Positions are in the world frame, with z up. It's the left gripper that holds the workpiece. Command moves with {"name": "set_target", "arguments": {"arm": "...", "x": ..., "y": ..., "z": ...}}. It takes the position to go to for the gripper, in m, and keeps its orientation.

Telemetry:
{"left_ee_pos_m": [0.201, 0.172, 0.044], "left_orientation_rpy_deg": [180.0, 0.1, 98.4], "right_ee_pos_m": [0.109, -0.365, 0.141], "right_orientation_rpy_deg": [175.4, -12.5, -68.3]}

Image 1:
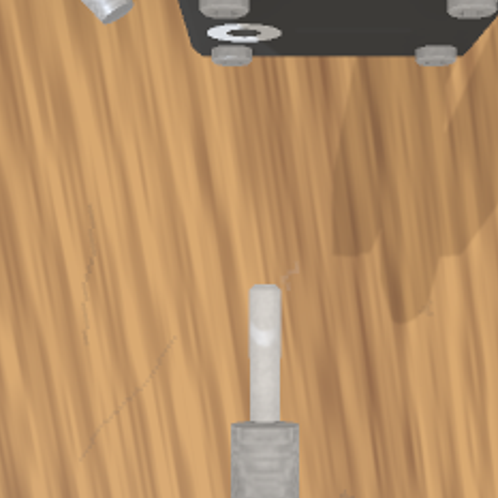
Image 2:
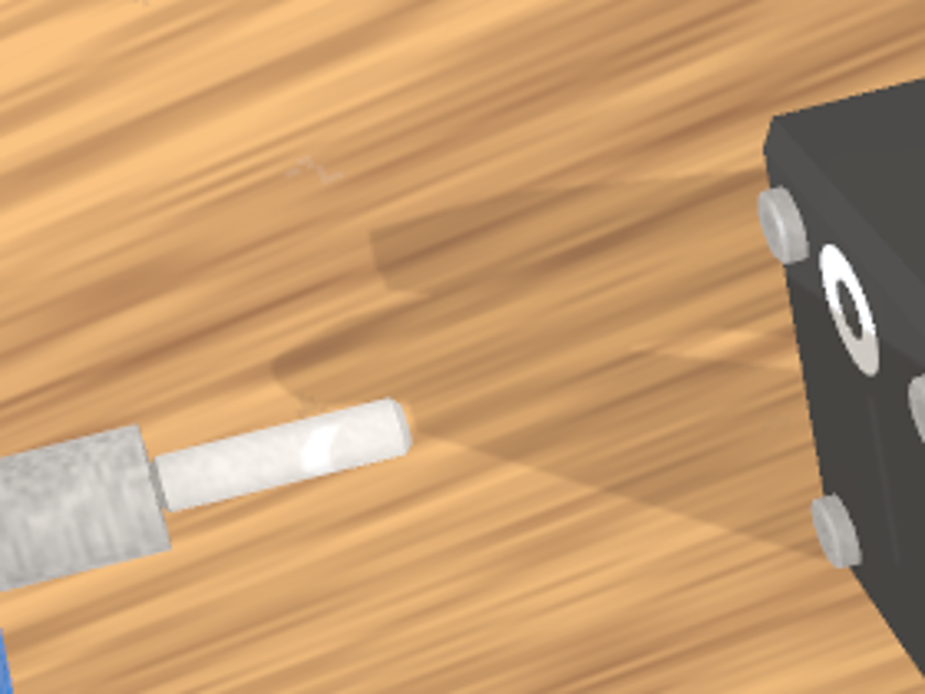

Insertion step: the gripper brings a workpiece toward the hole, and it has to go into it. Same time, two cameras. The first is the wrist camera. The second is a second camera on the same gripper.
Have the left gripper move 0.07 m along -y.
{"name": "set_target", "arguments": {"arm": "left", "x": 0.201, "y": 0.102, "z": 0.044}}
